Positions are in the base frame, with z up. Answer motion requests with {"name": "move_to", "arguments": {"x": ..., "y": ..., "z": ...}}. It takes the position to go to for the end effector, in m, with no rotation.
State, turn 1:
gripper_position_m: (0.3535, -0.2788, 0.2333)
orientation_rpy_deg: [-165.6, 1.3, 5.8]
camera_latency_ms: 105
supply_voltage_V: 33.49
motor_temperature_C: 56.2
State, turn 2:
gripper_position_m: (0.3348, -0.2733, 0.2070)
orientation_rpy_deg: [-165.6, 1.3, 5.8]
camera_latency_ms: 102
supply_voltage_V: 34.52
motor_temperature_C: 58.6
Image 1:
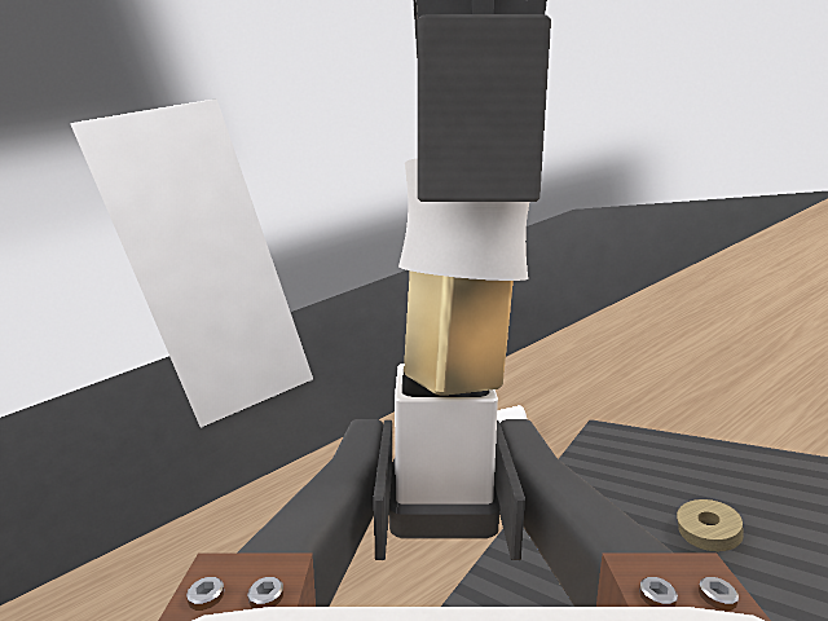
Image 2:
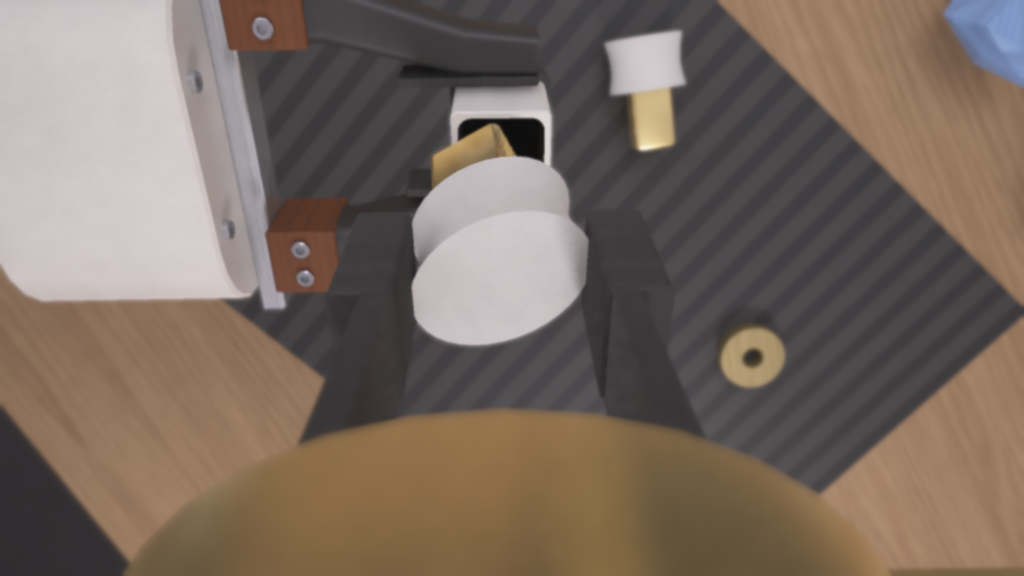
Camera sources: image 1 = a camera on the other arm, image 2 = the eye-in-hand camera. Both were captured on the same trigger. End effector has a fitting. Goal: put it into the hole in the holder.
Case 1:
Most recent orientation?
[-165.6, 1.3, 5.8]
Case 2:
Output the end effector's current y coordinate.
-0.2733 m
